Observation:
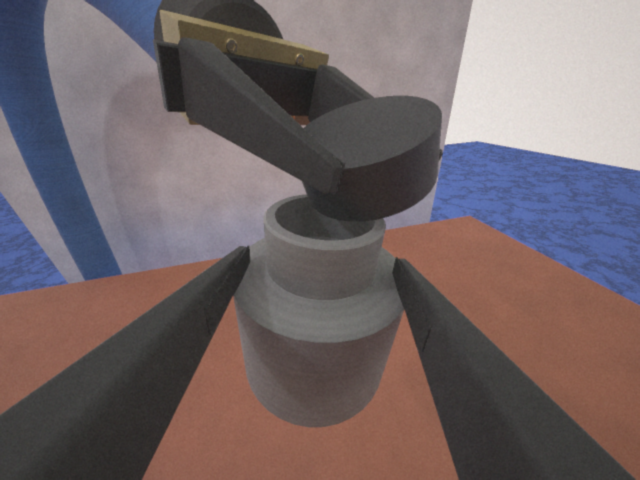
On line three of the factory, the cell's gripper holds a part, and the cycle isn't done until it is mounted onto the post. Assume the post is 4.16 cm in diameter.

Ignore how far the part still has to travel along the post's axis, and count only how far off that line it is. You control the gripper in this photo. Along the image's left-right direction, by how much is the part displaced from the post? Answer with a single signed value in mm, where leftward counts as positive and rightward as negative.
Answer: -14 mm

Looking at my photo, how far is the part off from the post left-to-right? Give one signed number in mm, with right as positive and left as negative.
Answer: +14 mm

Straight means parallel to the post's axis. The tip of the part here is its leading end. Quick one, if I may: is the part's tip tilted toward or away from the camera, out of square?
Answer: Away

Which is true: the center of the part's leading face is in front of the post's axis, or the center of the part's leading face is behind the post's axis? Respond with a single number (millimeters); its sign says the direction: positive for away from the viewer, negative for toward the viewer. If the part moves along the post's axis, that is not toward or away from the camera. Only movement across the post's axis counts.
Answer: 15

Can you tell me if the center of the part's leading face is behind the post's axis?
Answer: yes
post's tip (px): [325, 214]
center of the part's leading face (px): [367, 178]
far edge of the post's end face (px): [330, 194]
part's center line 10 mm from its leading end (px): [364, 153]
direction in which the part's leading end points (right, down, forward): [0.27, 0.67, 0.69]
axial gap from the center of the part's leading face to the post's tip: 10 mm
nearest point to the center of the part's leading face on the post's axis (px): [327, 187]
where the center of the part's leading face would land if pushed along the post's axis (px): [364, 202]
